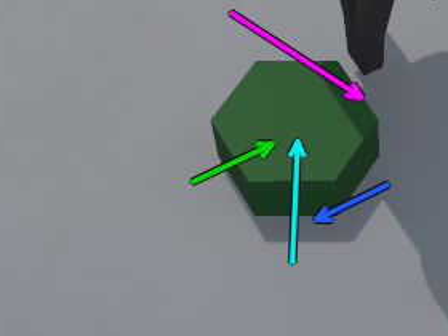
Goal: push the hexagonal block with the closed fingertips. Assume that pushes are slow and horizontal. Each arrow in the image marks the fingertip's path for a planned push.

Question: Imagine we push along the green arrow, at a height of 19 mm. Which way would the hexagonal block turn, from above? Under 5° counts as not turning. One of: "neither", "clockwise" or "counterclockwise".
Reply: neither
